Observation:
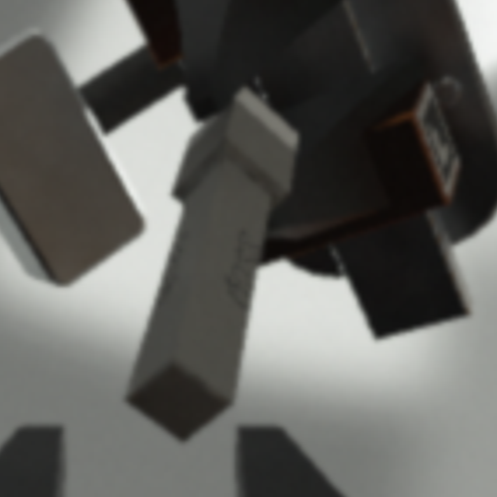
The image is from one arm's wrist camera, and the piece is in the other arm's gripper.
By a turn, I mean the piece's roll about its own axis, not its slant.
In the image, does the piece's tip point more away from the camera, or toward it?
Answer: Toward

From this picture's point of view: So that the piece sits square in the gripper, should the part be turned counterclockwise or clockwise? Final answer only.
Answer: Clockwise
